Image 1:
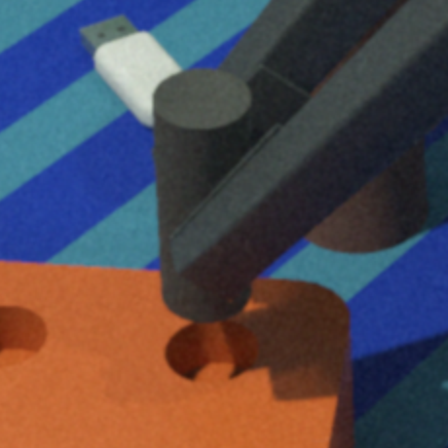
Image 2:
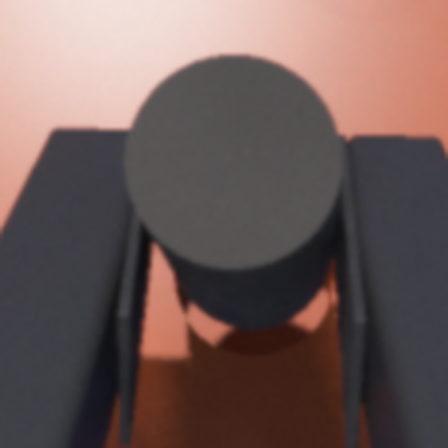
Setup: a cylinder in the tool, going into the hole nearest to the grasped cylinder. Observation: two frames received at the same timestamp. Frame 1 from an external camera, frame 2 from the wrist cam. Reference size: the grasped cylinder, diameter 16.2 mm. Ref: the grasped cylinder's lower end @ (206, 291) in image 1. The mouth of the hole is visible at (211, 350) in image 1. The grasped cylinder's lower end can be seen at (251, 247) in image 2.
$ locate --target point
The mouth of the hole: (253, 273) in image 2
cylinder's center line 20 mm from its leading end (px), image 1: (204, 206)
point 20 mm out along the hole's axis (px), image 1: (204, 267)
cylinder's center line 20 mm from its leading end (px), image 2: (244, 212)
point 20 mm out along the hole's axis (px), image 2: (255, 236)
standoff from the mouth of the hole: 14.5 mm
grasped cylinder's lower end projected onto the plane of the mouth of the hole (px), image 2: (250, 273)
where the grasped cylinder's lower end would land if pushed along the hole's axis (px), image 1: (211, 351)
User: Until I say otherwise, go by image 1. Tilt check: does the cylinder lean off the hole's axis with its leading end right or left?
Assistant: left
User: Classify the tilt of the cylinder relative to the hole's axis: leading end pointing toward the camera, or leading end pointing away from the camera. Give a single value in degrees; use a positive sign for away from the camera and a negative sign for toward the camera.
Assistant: 2
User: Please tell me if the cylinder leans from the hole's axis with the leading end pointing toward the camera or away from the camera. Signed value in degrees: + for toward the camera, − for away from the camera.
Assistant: -2
